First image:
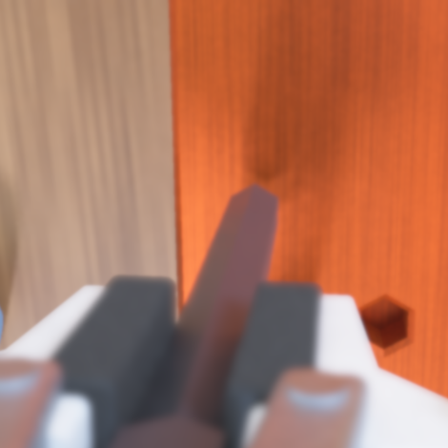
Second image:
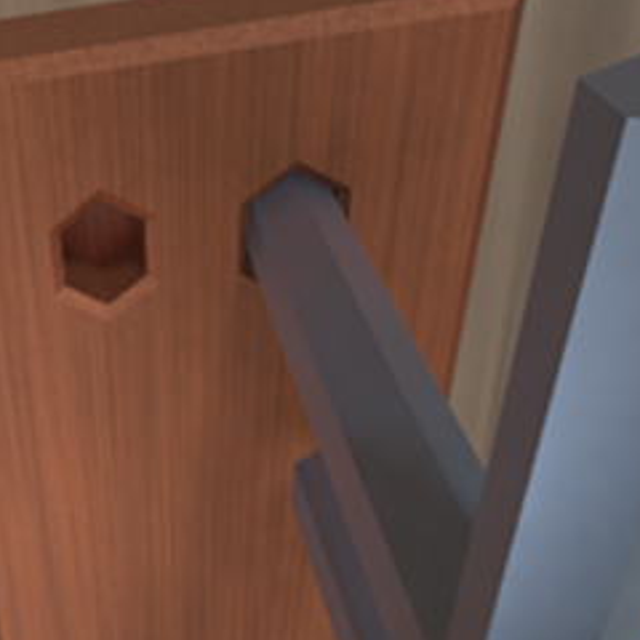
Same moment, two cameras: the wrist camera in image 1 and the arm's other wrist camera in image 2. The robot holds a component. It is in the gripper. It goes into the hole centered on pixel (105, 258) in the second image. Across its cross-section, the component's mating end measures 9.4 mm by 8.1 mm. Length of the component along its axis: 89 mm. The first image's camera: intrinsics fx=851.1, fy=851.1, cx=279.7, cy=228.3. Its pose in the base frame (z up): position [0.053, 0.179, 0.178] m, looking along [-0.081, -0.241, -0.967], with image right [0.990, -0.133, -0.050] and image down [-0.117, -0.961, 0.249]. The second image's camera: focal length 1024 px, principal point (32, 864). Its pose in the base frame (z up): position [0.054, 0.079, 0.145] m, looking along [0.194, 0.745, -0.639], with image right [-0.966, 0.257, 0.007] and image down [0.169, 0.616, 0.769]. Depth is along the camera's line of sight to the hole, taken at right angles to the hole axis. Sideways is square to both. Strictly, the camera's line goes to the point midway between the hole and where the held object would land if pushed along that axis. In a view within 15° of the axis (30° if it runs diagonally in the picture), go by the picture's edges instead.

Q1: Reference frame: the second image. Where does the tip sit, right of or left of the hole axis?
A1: Right

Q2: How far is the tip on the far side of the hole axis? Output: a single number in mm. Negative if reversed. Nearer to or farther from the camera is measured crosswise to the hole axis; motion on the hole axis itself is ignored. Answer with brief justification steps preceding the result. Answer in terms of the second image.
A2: The second image: tip at (326, 477), hole at (105, 258)
The first image: tip at (254, 209), hole at (384, 326)
Let g be the gap along the axis, d the offset away from the second image's camera, and s the offset to the right in the second image
s ≈ 16.3 mm
In the second image it looks 26.1 mm out along the axis: 0.34 g + 0.92 d - 0.18 s = 26.1
In the first image it looks -23.4 mm out along the axis: 0.36 g - 0.93 d + 0.05 s = -23.4
Solving: g = 7.3 mm, d = 28.9 mm
Answer: 28.9

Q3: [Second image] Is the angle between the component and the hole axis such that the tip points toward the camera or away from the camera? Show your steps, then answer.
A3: If it were straight, the component would be seen about 33° from end-on
It's seen about 31° from end-on
Its back end leans 33 - 31 = 2° toward the camera, so its tip points away from the camera
Answer: Away
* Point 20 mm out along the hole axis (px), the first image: (393, 370)
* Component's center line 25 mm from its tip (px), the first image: (241, 254)
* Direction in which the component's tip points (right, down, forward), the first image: [0.05, -0.28, 0.96]
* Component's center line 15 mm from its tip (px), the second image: (354, 548)
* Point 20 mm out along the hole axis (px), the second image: (116, 344)
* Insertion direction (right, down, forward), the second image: [-0.01, -0.77, 0.64]
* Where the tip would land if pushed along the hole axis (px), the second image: (315, 445)
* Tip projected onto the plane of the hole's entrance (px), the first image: (257, 200)
